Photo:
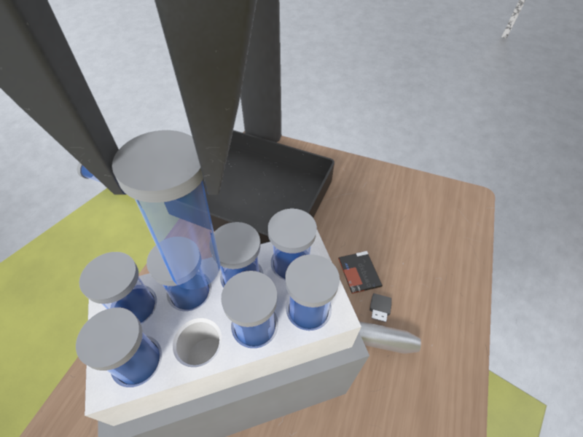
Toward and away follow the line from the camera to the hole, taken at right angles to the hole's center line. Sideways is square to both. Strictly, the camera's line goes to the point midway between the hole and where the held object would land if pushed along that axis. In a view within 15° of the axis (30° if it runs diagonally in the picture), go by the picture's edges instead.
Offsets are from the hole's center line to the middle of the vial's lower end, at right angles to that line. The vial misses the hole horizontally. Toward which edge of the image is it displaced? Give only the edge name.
right
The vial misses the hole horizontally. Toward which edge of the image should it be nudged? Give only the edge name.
left
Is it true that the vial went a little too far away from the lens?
Yes
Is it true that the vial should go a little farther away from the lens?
No
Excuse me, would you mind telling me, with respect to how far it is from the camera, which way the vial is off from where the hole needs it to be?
Too far from the camera
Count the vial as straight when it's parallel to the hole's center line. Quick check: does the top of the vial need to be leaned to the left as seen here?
Yes.
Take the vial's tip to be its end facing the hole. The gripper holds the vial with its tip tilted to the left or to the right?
The tip is tilted to the left.
